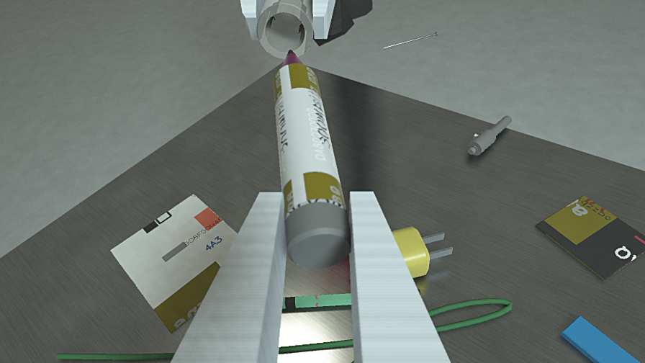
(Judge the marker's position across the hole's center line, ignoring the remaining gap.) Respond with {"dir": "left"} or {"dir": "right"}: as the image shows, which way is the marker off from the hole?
{"dir": "right"}
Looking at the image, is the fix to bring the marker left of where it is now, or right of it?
The fix is to bring it left.
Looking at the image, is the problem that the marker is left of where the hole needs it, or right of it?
It's right of it.
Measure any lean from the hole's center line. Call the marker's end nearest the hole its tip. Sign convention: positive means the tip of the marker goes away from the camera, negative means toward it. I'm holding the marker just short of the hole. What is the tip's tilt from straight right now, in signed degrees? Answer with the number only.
-3
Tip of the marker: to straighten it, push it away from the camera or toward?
Away
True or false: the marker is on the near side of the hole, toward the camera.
False
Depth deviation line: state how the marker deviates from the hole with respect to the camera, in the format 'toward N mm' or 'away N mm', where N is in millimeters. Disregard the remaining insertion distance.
away 3 mm
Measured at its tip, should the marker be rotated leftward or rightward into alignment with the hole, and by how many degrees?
Rightward, 9°
